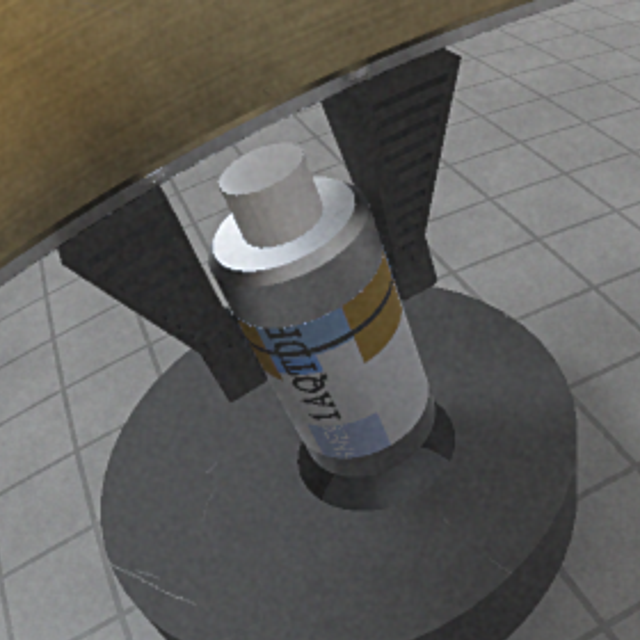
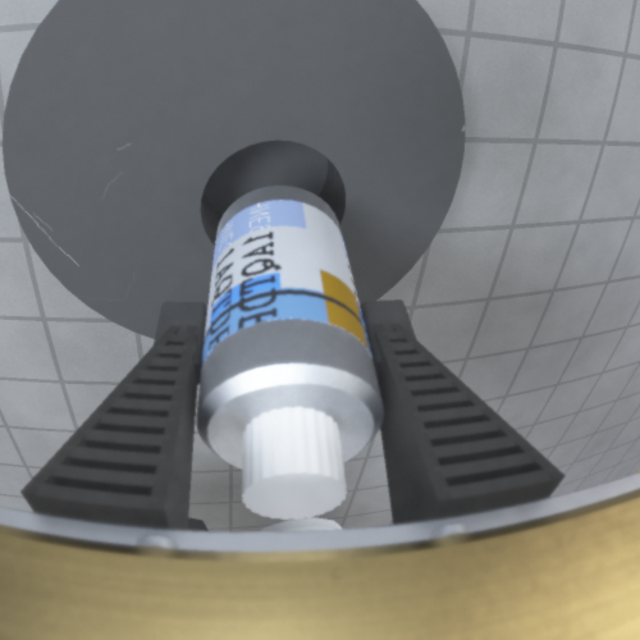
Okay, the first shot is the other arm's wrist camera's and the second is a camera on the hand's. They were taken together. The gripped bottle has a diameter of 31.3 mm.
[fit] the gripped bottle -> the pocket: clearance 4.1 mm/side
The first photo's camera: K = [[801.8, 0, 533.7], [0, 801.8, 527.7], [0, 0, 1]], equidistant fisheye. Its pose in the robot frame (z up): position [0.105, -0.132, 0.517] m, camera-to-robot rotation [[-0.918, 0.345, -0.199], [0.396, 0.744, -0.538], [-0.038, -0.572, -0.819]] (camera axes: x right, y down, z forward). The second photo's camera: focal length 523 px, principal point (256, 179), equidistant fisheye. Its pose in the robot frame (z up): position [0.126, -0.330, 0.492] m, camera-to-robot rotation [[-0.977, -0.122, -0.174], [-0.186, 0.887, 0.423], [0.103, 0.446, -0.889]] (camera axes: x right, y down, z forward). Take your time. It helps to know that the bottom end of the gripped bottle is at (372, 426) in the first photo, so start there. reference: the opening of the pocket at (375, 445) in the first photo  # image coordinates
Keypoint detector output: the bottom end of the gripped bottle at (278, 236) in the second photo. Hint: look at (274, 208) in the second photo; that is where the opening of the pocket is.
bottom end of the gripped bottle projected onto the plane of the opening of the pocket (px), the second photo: (273, 217)
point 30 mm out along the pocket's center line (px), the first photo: (349, 355)

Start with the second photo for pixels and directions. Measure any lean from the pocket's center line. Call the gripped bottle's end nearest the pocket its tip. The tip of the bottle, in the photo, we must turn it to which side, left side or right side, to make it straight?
left
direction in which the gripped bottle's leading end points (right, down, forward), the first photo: [0.12, 0.52, 0.85]
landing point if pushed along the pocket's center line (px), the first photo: (379, 452)
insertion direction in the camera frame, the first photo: [0.04, 0.57, 0.82]

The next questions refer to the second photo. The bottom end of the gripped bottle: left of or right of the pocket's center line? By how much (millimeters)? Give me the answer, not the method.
left, 1 mm

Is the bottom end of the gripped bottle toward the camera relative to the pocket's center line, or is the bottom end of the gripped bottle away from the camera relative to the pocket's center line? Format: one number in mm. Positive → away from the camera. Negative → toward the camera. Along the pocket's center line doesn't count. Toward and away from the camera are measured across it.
3
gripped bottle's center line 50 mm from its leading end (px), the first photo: (300, 263)
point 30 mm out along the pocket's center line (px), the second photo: (292, 276)
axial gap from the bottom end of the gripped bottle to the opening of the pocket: 9 mm
